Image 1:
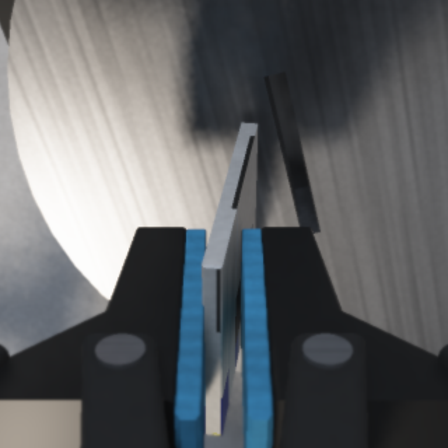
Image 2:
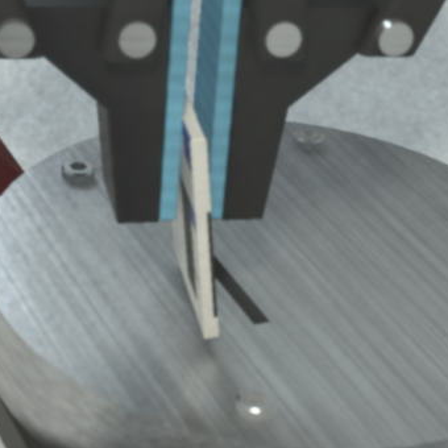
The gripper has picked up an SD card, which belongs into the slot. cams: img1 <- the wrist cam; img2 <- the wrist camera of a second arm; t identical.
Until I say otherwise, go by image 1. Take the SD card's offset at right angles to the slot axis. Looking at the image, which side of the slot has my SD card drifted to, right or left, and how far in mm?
Left, 6.7 mm
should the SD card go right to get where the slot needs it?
yes
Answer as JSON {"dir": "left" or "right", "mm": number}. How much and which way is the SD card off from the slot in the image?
{"dir": "left", "mm": 6.7}
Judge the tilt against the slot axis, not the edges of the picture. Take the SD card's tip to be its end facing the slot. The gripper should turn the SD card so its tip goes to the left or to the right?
So the tip goes to the left.
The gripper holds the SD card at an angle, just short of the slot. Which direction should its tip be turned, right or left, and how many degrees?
Left, 9 degrees
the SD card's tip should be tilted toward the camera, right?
yes
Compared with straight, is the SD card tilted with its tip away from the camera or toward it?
It's tilted with its tip away from the camera.
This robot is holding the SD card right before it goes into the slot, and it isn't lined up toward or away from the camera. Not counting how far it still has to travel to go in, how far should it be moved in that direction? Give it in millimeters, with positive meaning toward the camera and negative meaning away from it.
+5.0 mm
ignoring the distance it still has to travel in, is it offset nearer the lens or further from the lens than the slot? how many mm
further from the lens, 5.0 mm
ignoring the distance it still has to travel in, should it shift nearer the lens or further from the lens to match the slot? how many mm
nearer the lens, 5.0 mm
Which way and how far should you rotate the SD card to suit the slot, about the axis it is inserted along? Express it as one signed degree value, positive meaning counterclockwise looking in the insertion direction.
+14°
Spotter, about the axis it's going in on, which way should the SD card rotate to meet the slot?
Counterclockwise
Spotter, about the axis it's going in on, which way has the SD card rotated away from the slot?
Clockwise
